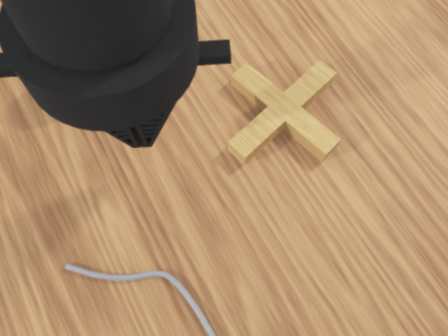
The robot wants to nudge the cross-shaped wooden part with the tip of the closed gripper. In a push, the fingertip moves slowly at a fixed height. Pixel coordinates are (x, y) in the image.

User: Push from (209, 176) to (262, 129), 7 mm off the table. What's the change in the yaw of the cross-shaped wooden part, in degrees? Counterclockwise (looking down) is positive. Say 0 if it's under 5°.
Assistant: 0
